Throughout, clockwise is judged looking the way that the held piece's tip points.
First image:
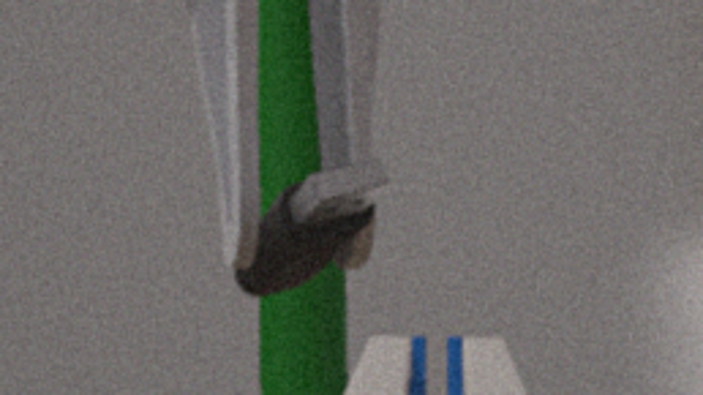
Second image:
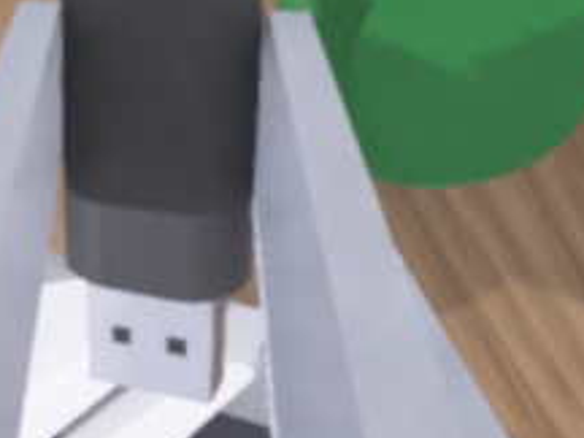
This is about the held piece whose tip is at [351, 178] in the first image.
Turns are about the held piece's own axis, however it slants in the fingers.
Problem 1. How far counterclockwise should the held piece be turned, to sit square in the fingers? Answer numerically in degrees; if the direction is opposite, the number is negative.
18

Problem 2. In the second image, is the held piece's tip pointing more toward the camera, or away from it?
away

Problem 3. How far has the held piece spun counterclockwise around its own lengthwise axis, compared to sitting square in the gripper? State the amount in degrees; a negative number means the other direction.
-18
